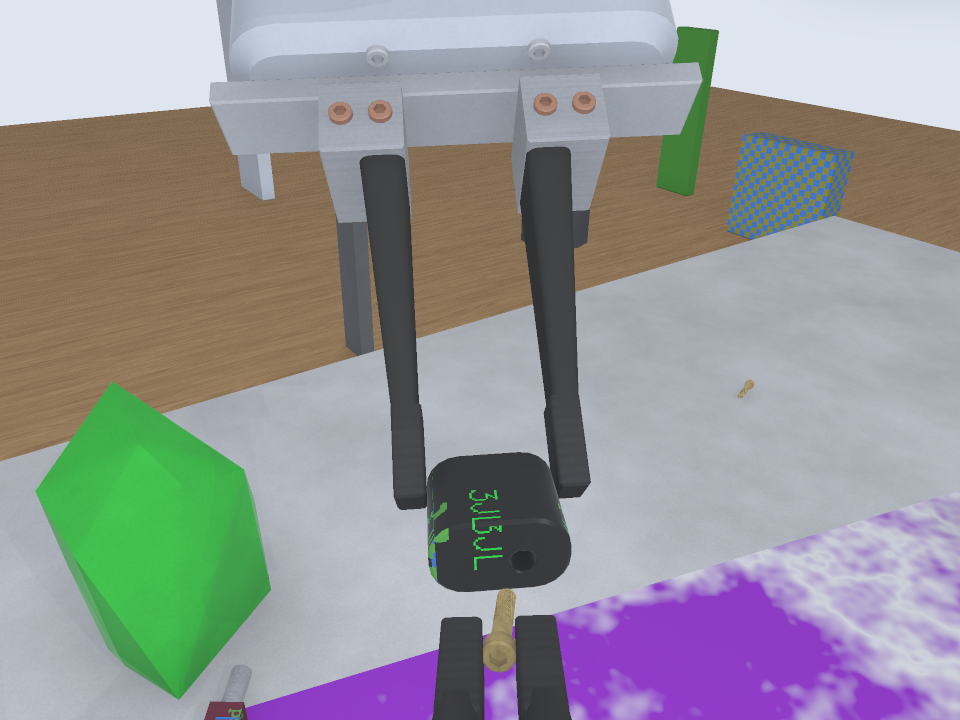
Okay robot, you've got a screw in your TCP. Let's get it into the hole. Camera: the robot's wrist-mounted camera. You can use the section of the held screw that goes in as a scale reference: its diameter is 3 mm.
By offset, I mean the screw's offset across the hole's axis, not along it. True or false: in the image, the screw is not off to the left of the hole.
False

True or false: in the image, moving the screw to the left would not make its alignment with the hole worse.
False

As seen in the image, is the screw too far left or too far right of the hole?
Too far left

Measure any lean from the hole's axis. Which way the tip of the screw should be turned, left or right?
It should be turned to the left.

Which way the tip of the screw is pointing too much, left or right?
It points too much to the right.

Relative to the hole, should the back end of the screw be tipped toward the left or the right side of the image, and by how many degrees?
Toward the right side, 8 degrees

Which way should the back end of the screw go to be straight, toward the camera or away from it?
Away from the camera, by 16°.

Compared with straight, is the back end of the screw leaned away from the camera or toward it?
Toward the camera
